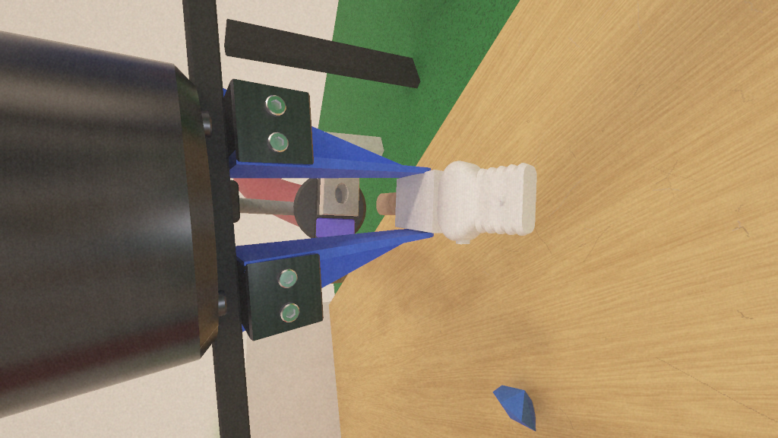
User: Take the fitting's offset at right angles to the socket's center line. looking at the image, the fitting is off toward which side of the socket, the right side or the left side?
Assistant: the right side

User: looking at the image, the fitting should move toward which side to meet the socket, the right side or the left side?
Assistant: the left side

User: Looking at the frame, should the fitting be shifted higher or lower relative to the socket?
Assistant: Higher

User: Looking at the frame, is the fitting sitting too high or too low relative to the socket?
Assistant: Too low

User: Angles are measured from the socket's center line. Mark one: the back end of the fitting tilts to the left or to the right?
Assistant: right

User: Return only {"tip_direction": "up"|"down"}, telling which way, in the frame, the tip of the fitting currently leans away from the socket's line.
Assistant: {"tip_direction": "up"}

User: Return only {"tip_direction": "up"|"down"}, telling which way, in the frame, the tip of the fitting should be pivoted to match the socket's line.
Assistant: {"tip_direction": "down"}

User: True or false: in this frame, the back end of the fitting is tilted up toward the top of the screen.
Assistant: False

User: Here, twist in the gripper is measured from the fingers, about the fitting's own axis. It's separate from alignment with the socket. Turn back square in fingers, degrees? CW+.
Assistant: -6°

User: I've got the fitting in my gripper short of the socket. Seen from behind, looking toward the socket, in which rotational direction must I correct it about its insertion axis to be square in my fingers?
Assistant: Counter-clockwise

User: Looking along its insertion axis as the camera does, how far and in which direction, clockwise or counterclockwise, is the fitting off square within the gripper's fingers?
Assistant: It's 6° clockwise off square in the fingers.
